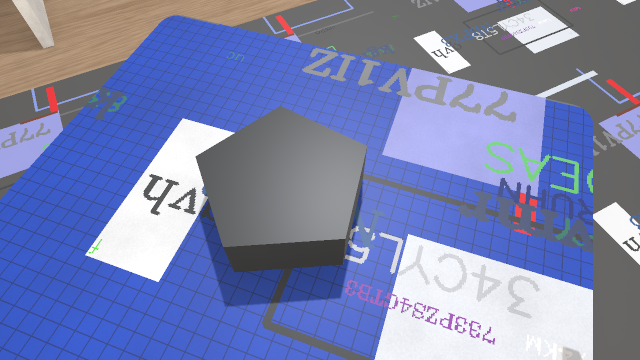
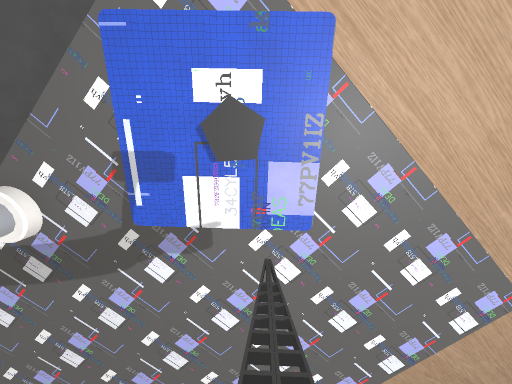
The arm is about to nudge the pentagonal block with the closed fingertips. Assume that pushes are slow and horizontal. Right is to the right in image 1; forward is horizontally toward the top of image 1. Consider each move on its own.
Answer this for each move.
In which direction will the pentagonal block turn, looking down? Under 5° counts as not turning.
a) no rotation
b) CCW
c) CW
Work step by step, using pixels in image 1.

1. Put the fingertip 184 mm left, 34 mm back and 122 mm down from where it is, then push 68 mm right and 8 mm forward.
Center of mass: (284, 190)
Path: (148, 257) to (294, 241)
Looking along the push, its line passes 23 mm right of the center of mass.
Pushing on the right turns it counterclockwise.
Answer: b

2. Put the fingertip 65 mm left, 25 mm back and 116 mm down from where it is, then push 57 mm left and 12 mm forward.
Center of mass: (284, 190)
Path: (405, 233) to (282, 212)
Looking along the push, its line passes 10 mm left of the center of mass.
Pushing on the left turns it clockwise.
Answer: c

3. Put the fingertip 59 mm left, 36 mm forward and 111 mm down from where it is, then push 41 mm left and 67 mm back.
Center of mass: (284, 190)
Path: (405, 126) to (329, 240)
Looking along the push, its line passes 33 mm left of the center of mass.
Pushing on the left turns it clockwise.
Answer: c

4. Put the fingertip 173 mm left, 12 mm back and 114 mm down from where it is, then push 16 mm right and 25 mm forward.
Center of mass: (284, 190)
Path: (176, 208) to (216, 165)
Looking along the push, its line passes 38 mm left of the center of mass.
Pushing on the left turns it clockwise.
Answer: c

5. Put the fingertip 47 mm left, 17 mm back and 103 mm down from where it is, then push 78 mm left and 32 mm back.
Center of mass: (284, 190)
Path: (448, 203) to (269, 271)
Looking along the push, its line passes 41 mm left of the center of mass.
Pushing on the left turns it clockwise.
Answer: c
